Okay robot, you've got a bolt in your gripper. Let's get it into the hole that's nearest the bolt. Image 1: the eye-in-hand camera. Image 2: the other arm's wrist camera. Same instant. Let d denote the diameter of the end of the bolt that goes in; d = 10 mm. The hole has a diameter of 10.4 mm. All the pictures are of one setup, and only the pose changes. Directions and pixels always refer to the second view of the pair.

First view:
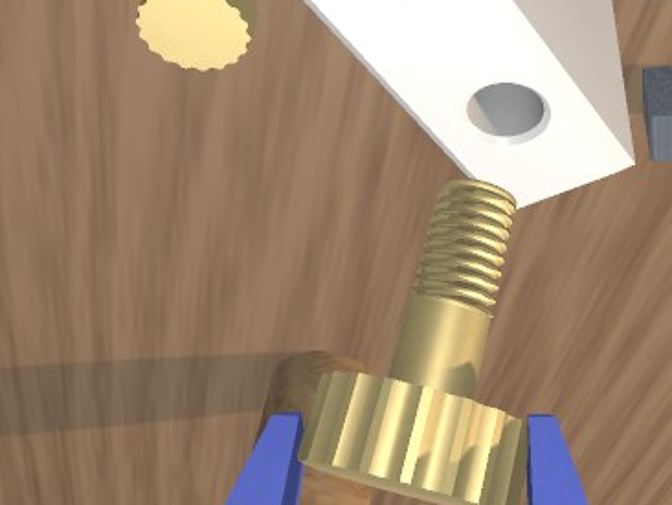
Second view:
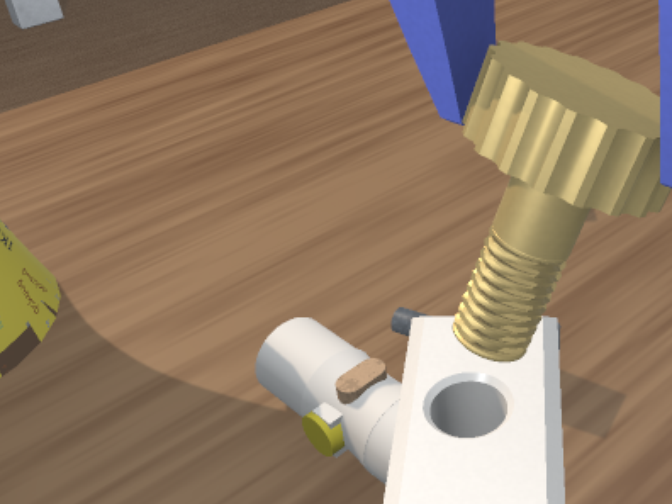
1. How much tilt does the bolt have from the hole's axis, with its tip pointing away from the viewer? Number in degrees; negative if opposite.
-8

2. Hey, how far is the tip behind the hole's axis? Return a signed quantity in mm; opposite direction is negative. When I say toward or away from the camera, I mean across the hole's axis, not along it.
-1.5

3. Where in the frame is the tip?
[488, 339]

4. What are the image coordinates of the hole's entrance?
[468, 404]

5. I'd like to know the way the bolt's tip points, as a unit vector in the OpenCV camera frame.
[-0.36, 0.83, 0.44]

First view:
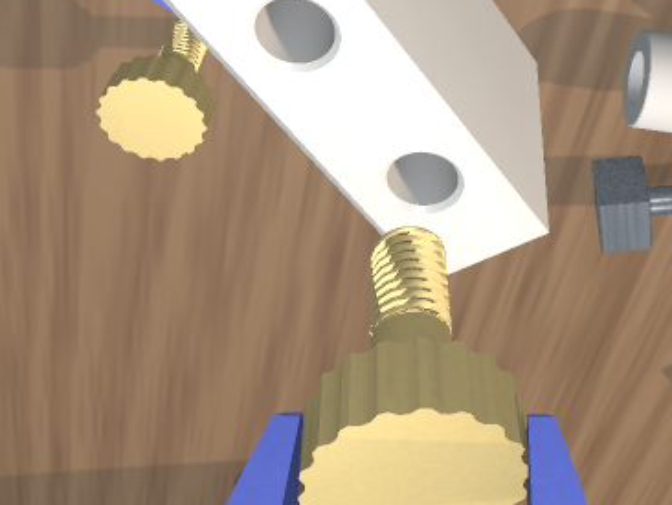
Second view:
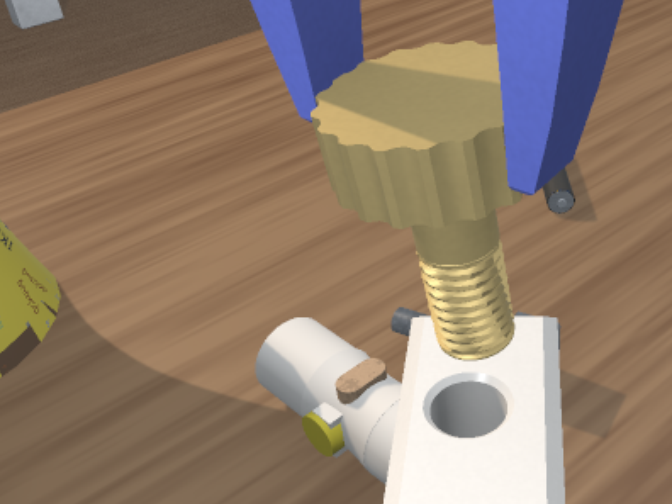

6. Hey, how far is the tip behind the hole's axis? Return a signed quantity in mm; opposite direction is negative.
0.1

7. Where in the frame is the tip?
[476, 335]

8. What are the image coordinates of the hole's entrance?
[468, 404]

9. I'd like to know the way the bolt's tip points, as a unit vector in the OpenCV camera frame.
[0.11, 0.78, 0.61]

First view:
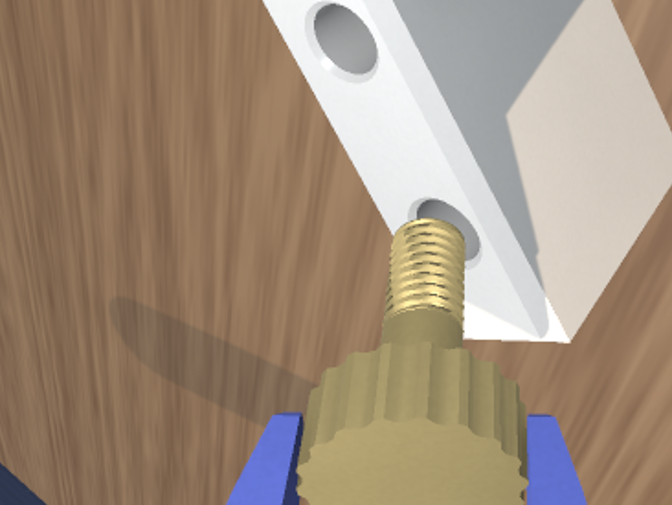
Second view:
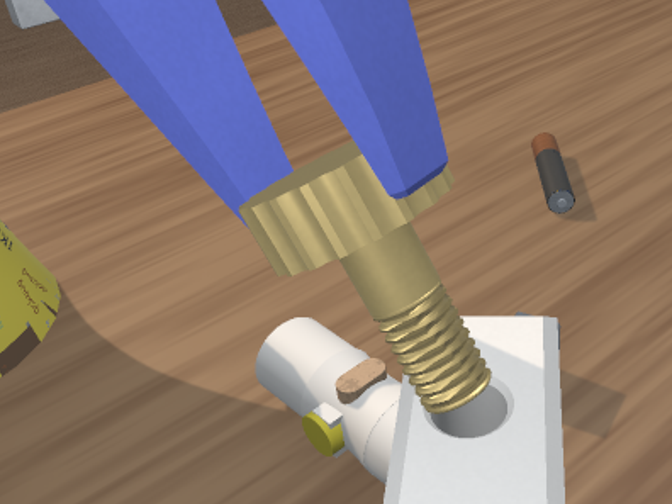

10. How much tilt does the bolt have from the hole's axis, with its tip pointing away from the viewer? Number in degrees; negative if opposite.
-21

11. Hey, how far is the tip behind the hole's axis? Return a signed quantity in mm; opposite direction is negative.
-1.4

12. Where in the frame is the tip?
[459, 392]

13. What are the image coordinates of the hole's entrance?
[468, 404]

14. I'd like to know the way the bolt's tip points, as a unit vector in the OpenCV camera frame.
[0.43, 0.85, 0.30]

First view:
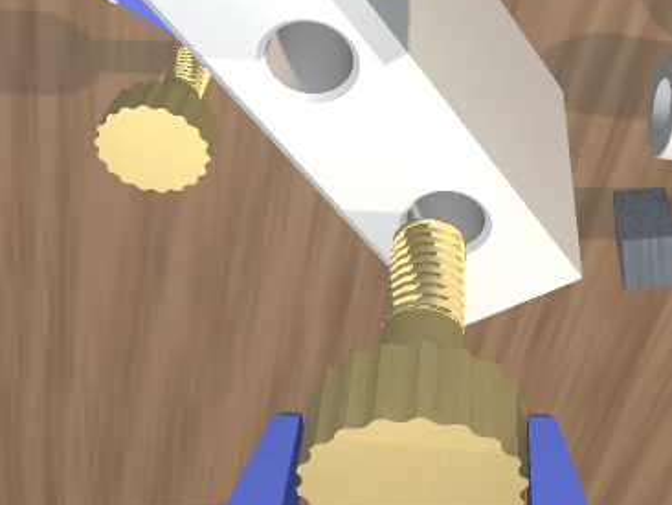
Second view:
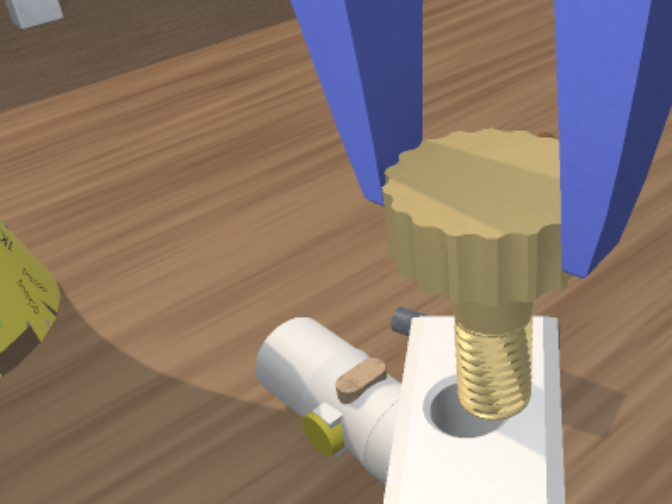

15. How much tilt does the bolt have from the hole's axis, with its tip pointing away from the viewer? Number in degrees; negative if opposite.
-1

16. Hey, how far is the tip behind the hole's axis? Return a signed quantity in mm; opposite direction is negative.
1.1

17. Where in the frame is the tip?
[494, 395]

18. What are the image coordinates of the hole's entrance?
[468, 404]

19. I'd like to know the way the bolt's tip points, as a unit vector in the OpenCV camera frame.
[-0.01, 0.80, 0.60]

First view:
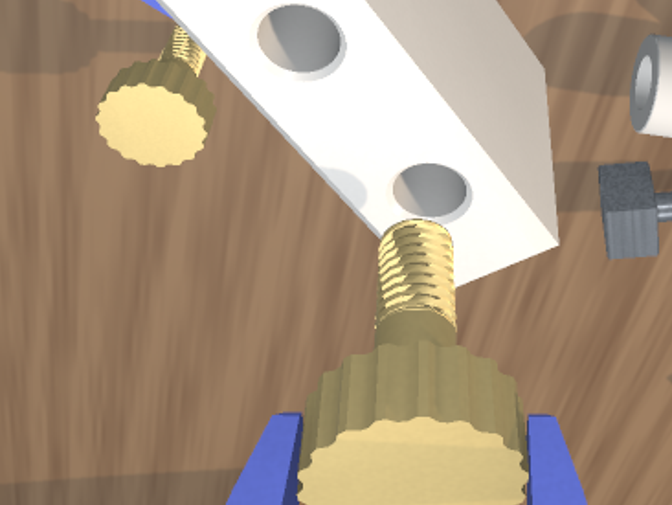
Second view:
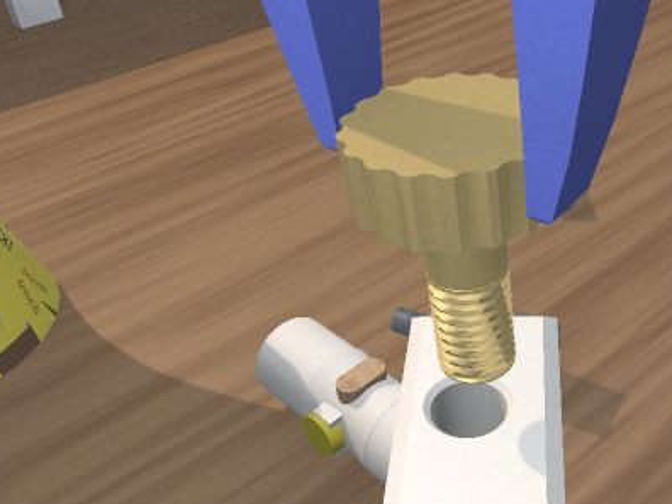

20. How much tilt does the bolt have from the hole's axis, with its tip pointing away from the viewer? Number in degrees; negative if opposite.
-2

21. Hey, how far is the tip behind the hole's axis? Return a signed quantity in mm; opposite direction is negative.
-0.2

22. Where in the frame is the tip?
[477, 359]

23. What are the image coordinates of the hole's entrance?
[468, 404]

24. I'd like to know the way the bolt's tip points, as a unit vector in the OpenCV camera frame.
[0.05, 0.80, 0.60]
